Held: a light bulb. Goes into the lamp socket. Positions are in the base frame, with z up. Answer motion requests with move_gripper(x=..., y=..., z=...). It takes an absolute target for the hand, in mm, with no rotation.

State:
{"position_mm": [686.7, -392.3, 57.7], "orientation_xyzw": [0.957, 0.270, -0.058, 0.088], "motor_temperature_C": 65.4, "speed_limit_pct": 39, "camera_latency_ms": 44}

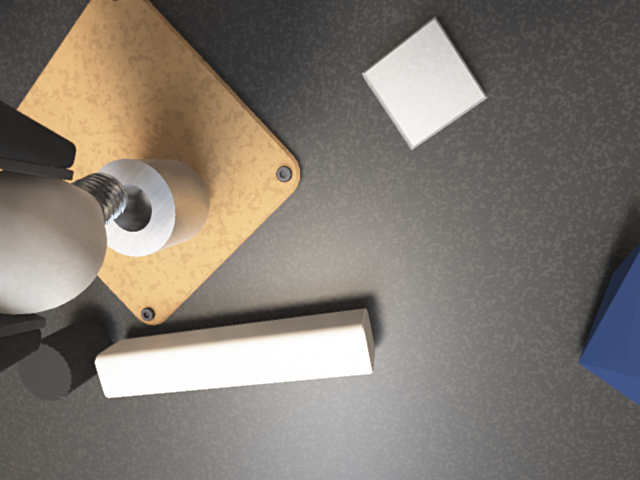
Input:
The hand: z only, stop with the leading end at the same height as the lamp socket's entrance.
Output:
move_gripper(x=686.7, y=-392.3, z=47.9)
